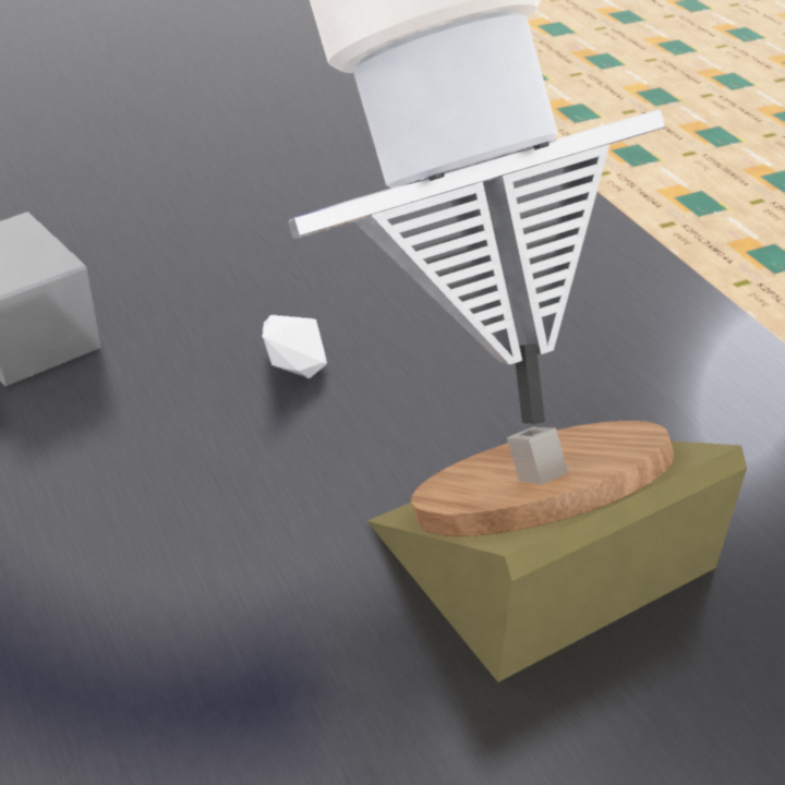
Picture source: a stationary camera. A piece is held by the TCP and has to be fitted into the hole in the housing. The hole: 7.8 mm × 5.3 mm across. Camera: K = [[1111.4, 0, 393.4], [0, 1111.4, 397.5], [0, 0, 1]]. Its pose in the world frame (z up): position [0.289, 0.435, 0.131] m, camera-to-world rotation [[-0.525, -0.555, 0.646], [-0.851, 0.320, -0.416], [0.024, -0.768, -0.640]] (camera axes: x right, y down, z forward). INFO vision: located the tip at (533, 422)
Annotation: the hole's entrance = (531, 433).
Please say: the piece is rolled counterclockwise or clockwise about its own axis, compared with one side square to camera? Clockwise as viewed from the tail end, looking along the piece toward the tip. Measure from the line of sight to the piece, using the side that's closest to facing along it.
counterclockwise
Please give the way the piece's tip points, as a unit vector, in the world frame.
[-0.57, 0.18, -0.80]
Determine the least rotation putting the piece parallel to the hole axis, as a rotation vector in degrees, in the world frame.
[-9, 0, 6]
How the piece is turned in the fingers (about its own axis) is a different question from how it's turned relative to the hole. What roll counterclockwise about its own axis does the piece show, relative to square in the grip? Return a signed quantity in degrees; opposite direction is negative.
14
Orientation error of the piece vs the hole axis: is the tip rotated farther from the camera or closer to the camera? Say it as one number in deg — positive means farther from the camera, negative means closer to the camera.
-5
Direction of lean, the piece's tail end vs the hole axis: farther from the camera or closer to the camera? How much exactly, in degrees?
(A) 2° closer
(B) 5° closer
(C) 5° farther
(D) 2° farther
C
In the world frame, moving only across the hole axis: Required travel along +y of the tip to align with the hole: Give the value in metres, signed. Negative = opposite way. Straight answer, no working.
0.003
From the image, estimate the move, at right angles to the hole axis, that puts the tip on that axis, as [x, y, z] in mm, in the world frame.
[-1.0, 2.7, 0.7]
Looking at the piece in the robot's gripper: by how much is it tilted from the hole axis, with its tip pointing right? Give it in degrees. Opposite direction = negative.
-9
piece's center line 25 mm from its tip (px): (524, 346)
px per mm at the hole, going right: 3.1
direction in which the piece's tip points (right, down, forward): [0.12, 0.99, 0.07]
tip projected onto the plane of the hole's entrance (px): (535, 430)
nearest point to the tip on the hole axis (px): (528, 425)
